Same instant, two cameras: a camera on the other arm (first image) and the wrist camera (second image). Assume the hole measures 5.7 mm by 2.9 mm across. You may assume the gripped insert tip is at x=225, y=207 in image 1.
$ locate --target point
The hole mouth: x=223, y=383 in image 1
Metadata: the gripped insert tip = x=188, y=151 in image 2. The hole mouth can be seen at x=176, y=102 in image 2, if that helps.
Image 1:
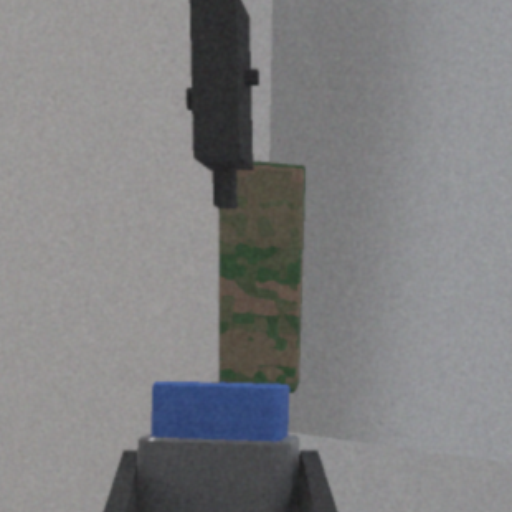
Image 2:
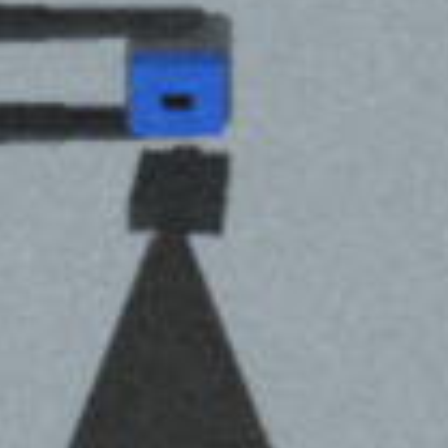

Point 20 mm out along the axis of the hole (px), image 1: x=228, y=222
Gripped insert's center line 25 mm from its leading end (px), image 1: x=220, y=12
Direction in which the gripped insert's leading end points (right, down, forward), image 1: [0.02, 1.00, -0.04]
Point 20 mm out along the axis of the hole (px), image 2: x=172, y=149
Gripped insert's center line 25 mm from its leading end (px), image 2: x=175, y=215
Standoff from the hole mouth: 22.3 mm
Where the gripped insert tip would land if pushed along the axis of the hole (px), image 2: x=192, y=98
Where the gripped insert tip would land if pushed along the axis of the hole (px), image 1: x=220, y=382
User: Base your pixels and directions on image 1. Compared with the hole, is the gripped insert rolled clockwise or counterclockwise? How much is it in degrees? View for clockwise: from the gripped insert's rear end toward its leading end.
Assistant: Clockwise, 1 degree
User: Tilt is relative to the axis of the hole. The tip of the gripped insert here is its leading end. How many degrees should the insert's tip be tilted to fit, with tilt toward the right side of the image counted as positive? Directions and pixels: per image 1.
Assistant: -3°
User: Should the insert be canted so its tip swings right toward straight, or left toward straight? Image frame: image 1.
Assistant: Left
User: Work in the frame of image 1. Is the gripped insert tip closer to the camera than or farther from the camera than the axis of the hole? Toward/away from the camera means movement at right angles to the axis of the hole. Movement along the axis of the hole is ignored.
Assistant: Farther
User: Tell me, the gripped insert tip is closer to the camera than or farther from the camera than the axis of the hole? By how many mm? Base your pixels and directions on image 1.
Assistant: Farther, 3.1 mm
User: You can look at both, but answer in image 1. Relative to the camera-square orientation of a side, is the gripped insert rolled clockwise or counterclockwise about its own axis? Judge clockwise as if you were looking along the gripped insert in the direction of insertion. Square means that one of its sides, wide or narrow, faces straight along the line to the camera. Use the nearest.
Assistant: Clockwise
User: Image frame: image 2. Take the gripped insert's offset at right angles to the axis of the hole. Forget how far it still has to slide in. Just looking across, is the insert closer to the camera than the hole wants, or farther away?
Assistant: closer
